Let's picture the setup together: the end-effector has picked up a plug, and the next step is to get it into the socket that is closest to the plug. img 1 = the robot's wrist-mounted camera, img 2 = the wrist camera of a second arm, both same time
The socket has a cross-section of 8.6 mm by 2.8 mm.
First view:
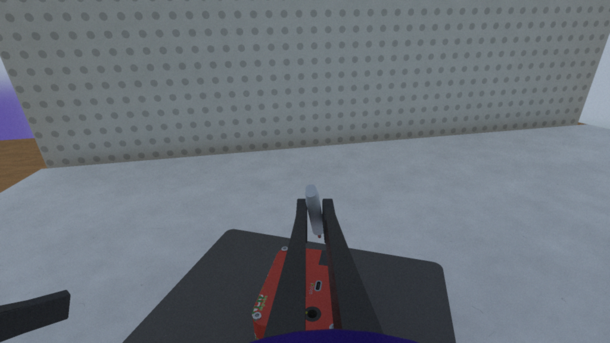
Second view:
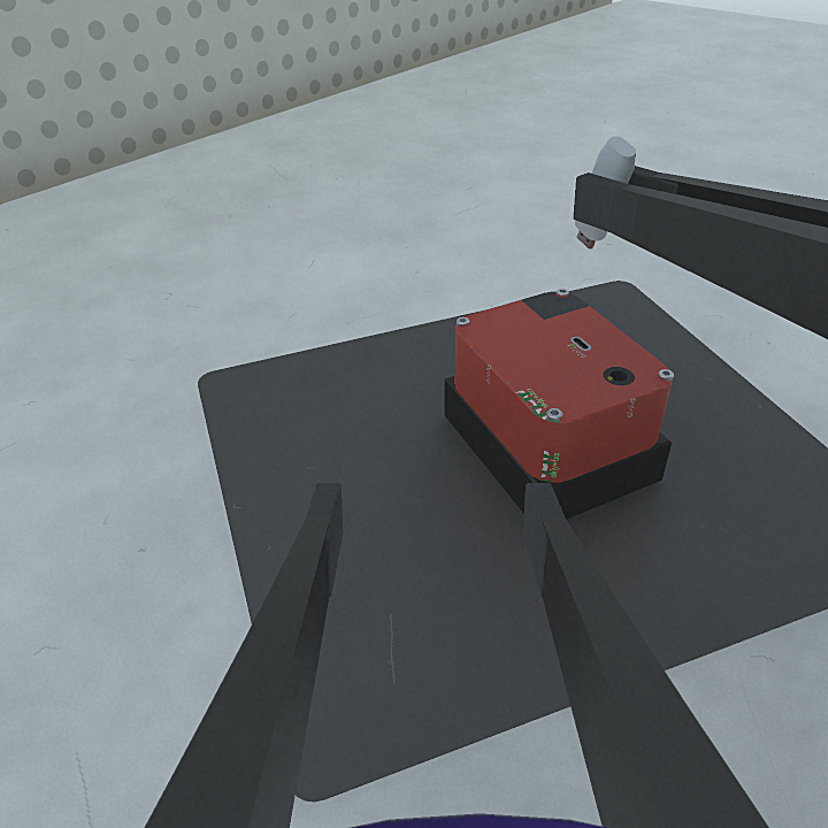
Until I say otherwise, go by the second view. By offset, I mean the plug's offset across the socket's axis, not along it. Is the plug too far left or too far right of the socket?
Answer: left

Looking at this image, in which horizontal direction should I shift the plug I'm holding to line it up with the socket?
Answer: To the right.

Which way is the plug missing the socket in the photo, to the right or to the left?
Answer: It's missing it to the left.

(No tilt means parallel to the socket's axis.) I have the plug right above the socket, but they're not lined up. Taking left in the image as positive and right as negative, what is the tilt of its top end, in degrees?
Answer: -10°

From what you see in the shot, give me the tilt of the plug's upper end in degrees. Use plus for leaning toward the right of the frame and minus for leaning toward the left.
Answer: 10°

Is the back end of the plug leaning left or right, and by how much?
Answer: Right, 10°

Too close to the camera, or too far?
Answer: Too far.

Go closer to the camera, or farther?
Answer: Closer.

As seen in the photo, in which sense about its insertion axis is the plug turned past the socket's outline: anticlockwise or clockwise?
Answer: anticlockwise

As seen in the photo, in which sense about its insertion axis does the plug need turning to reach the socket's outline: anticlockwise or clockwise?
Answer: clockwise

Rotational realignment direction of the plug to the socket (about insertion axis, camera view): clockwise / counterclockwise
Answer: clockwise

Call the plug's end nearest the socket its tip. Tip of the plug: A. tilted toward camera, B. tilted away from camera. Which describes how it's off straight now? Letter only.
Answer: B

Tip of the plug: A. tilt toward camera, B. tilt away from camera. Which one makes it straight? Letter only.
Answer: A
